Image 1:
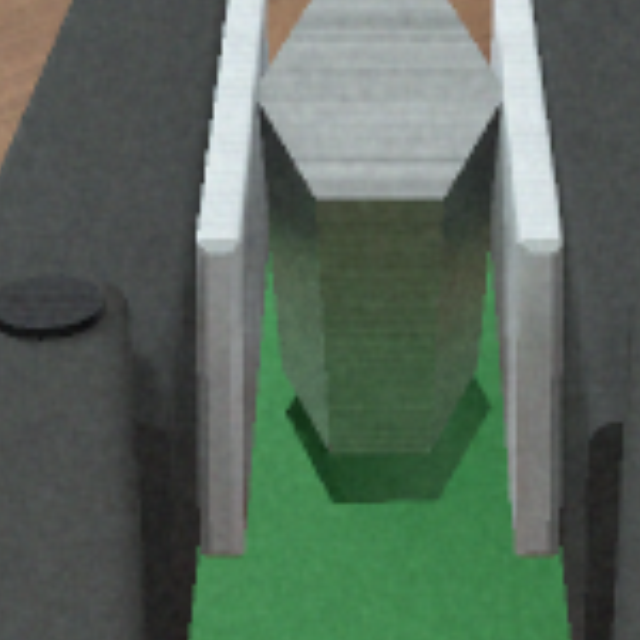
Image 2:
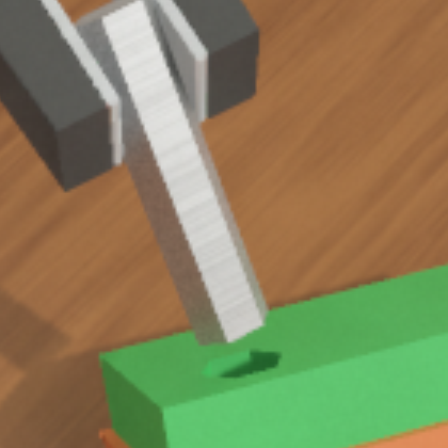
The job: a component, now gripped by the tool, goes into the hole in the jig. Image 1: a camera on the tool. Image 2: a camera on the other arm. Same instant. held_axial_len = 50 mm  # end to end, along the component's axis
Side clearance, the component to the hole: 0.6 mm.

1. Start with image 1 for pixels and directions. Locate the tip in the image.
(379, 368)

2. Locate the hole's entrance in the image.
(387, 409)

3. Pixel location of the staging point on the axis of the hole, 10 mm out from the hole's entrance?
(352, 366)

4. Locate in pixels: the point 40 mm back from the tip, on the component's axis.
(379, 159)

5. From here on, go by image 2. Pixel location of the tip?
(233, 327)

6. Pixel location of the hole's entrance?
(242, 363)

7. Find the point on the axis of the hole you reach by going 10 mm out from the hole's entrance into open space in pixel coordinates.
(233, 302)

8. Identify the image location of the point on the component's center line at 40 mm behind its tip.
(136, 77)

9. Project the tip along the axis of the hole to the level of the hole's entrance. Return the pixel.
(239, 366)

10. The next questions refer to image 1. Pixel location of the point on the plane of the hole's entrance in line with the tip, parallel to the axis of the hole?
(401, 395)

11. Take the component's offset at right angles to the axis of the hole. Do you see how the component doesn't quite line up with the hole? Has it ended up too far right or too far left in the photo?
It's ended up too far right.

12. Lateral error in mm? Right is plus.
0.9 mm

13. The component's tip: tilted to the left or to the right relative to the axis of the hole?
Left

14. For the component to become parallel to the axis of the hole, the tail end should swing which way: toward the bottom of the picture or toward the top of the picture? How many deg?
Up, 1°

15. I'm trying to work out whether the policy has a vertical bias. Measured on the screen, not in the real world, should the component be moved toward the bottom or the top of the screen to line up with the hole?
Bottom

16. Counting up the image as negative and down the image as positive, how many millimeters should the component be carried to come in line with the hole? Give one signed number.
+0.9 mm

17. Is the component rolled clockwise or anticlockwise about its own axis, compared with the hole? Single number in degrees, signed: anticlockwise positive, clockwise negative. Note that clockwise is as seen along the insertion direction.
2

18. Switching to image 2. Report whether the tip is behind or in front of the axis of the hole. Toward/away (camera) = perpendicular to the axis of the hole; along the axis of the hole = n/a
In front

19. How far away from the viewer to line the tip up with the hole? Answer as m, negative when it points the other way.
0.0011

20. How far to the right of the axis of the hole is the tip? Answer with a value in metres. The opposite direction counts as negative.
-0.0006
